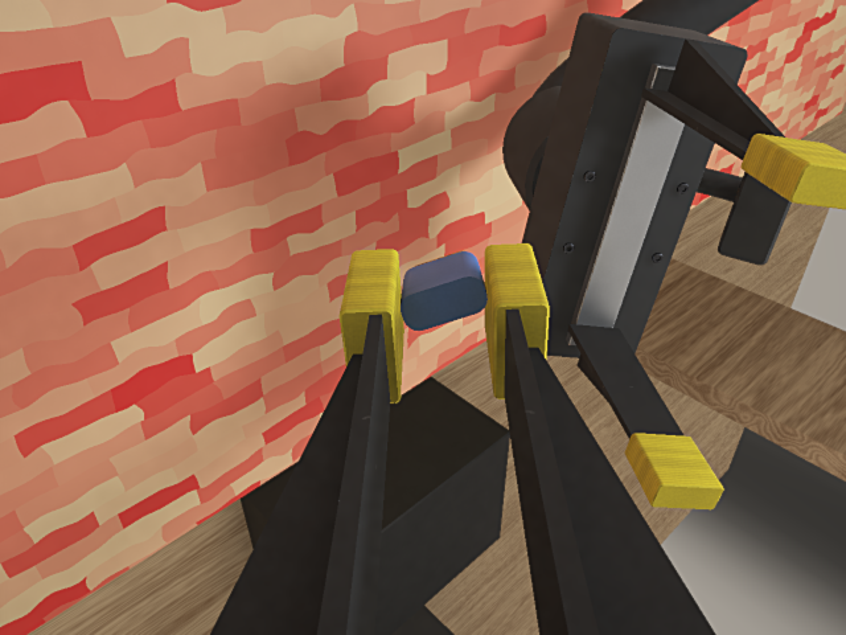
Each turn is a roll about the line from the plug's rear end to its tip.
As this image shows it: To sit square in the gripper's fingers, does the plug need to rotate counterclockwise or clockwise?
clockwise

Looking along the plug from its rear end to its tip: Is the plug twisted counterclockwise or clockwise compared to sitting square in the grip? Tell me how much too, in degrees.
counterclockwise, 15.9°
